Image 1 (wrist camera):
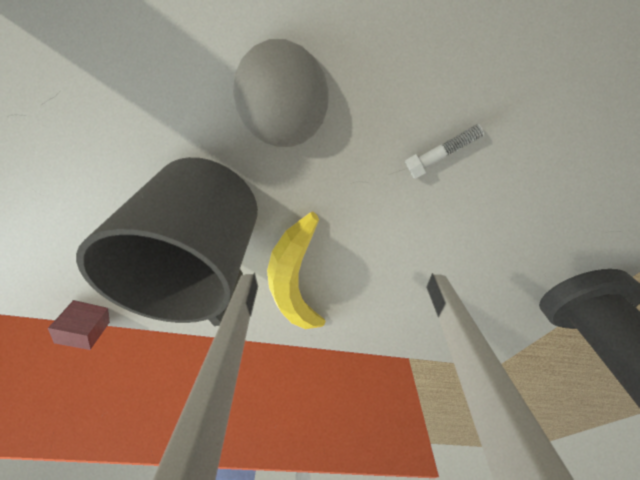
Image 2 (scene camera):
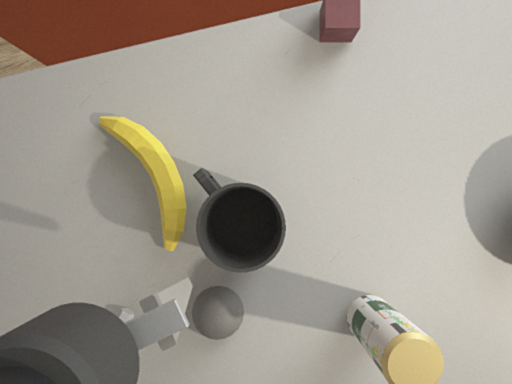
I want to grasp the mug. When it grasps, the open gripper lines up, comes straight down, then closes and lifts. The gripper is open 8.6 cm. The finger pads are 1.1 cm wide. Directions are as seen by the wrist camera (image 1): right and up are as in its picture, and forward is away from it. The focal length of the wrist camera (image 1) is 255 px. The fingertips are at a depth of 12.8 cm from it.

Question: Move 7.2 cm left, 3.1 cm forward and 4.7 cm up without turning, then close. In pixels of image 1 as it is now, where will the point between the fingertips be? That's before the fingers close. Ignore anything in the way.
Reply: (222, 196)

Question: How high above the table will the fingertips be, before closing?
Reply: 5.3 cm

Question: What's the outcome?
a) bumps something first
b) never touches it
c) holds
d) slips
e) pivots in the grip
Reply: a

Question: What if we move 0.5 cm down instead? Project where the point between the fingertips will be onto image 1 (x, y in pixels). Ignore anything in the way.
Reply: (342, 290)

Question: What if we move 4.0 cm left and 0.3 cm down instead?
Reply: (262, 286)

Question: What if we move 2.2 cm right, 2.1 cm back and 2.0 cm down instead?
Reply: (398, 336)

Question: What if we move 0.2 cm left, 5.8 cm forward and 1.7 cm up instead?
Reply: (333, 243)

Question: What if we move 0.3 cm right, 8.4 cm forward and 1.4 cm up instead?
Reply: (337, 247)

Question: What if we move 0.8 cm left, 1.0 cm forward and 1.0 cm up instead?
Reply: (326, 258)

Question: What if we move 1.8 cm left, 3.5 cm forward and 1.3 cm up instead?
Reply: (309, 250)

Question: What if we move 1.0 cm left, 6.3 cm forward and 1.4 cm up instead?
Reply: (321, 248)
